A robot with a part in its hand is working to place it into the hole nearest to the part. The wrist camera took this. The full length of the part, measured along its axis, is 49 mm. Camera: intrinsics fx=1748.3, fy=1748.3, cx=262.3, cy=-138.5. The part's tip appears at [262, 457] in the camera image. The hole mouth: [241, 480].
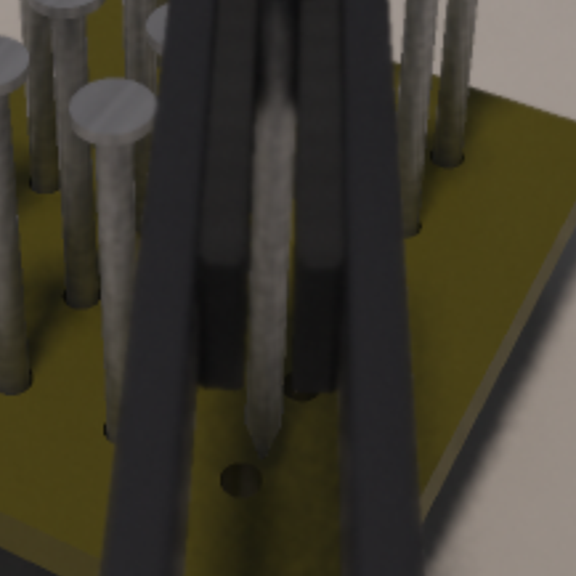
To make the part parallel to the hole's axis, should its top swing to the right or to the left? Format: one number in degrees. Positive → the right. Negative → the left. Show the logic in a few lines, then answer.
Bottom at [262, 457]
30 mm back along its center line: [273, 157]
If it were straight, that would be at [270, 157]
The difference has a component of 3.0 px to the right
At about 15.02 px/mm, that's 3.0 / 15.02 = 0.2 mm
Its top leans asin(0.2 / 30) = 0° that way
Answer: 0
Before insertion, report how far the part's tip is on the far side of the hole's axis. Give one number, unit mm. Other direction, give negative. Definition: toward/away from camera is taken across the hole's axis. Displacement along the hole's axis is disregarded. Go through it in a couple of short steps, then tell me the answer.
Bottom at [262, 457], hole at [241, 480]
Gap along the axis ≈ 1.3 mm
Pushed straight in, it lands at [261, 469]
Its miss has a component of 11.1 px further from the camera
Scale that way ≈ 10.91 px/mm
Offset = 11.1 / 10.91 = 1.0 mm
Answer: 1.0
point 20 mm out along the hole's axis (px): [244, 290]
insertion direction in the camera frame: [-0.02, 0.85, 0.53]
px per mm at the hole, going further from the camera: 11.0
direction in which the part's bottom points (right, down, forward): [-0.03, 0.85, 0.53]
